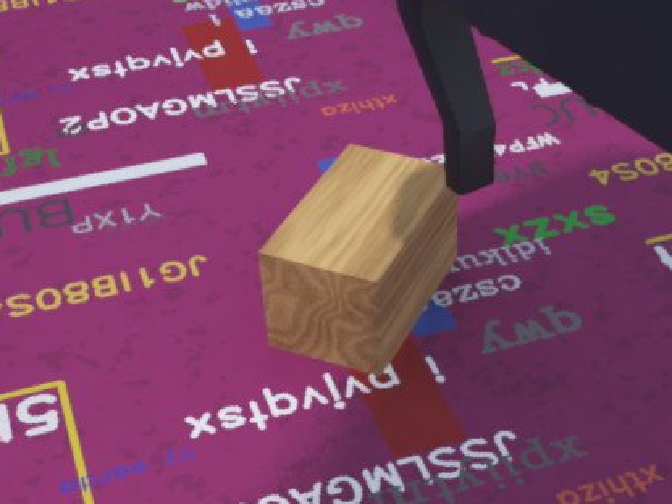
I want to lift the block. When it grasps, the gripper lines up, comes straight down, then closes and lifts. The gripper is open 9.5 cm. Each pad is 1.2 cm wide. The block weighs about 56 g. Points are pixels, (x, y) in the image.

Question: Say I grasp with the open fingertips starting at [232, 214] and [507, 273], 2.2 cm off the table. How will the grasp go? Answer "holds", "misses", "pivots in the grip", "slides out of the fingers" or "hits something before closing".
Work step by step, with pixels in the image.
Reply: Way in: clear.
The fingers overlap it by 1.5 cm from their tips.
Width at the pads: 3.9 cm
Once gripped, the pads press on it head-on.
Weight: about 56 g
Center of mass: [364, 255], 0.2 cm horizontally from the middle of where it's gripped
The pads can hold that.
Answer: holds
